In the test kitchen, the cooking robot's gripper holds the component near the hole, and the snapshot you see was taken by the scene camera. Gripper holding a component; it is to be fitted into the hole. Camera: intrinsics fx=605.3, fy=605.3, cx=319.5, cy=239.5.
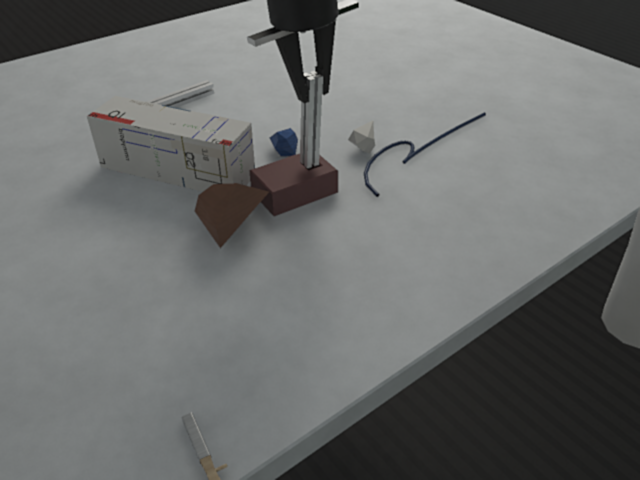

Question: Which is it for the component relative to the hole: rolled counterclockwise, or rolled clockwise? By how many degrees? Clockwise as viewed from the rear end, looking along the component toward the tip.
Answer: Hard to tell from this view: probably between 23 degrees clockwise and 8 degrees counterclockwise. I'd look again from closer, or from another side.
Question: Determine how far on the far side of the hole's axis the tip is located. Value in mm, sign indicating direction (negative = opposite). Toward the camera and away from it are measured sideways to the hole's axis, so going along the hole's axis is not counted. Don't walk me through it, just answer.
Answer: -9
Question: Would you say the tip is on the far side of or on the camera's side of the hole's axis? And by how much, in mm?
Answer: 9 mm to the camera's side
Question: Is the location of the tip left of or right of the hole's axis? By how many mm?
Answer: 2 mm left
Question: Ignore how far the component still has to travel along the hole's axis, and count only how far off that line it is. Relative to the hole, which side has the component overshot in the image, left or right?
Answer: Left
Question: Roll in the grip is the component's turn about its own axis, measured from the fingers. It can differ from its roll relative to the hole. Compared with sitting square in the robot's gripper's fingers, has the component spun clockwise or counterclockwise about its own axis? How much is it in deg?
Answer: Unclear from this view: somewhere between 17 degrees clockwise and 14 degrees counterclockwise. A closer look or another angle would help.
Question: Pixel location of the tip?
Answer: (309,163)
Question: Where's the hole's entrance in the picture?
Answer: (311,164)
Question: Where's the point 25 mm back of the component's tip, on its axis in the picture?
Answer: (310,142)
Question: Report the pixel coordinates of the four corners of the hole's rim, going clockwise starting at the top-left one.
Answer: (301,162), (313,158), (321,165), (308,169)
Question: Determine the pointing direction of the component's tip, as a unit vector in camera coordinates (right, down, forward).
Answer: [-0.04, 0.78, 0.63]
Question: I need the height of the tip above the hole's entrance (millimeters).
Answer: 7
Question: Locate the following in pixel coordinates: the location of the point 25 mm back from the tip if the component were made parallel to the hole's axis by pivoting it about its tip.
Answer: (309,143)
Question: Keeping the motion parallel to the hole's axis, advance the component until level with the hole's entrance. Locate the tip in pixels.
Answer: (309,168)
